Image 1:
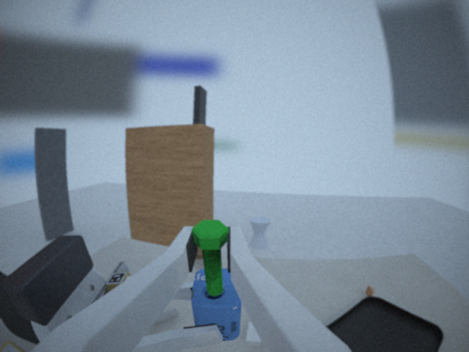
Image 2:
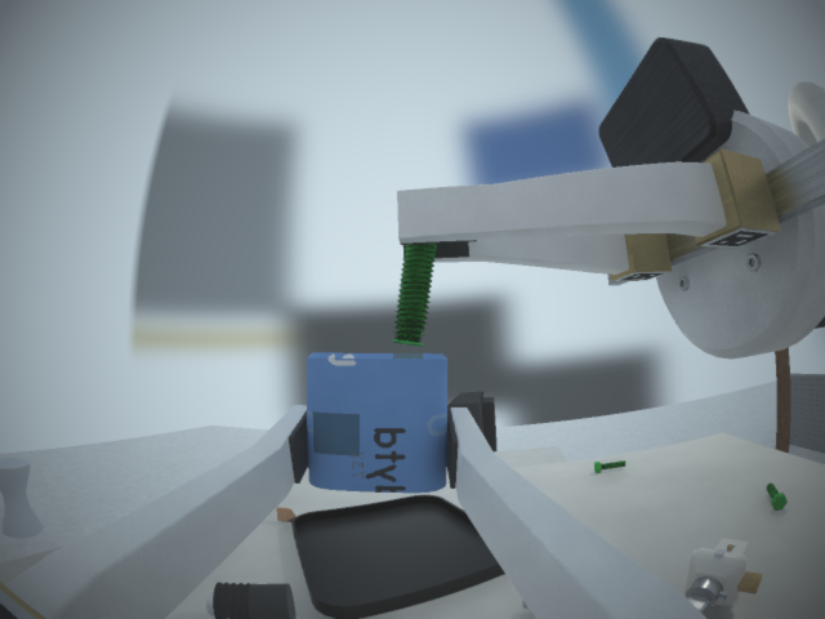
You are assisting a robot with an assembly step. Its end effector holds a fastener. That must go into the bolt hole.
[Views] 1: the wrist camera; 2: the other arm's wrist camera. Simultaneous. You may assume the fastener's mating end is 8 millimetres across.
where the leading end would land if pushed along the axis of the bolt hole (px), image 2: (407, 354)
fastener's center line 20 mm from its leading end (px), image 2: (418, 262)
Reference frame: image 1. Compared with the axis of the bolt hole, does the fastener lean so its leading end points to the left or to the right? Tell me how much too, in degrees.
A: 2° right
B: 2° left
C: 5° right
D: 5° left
A
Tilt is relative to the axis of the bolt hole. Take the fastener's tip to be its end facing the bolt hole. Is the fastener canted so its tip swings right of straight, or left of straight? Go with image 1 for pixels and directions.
Right
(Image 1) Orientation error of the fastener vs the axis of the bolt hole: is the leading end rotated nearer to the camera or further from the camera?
further
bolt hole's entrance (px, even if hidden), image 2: (401, 354)
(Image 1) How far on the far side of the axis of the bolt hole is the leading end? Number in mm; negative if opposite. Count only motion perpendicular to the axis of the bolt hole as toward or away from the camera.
-1
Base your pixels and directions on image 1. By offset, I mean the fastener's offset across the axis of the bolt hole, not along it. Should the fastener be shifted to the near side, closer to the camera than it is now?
No
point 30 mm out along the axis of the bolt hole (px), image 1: (211, 239)
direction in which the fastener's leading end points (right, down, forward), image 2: [-0.13, 0.99, -0.11]
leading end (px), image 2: (407, 344)
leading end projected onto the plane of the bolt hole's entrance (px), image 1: (215, 293)
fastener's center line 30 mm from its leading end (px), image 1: (210, 241)
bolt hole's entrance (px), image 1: (213, 291)
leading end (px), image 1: (215, 290)
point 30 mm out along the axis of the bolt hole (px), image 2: (402, 231)
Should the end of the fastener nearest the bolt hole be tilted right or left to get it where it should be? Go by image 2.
right
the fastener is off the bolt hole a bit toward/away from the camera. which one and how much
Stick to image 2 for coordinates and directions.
away, 1 mm
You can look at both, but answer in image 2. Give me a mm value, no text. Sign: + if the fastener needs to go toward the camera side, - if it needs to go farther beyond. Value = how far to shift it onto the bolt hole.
1
